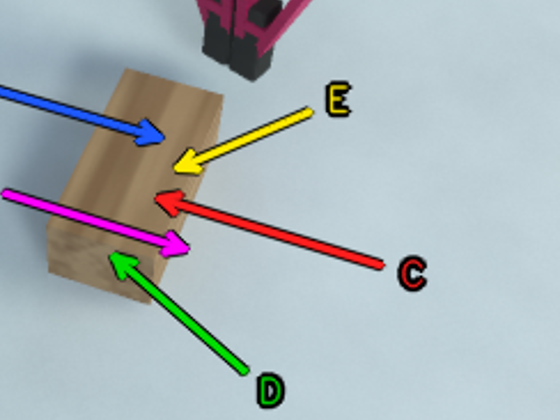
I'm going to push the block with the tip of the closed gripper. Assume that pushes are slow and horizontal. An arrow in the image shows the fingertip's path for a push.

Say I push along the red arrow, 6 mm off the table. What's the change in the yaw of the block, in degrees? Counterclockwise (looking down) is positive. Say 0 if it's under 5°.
0
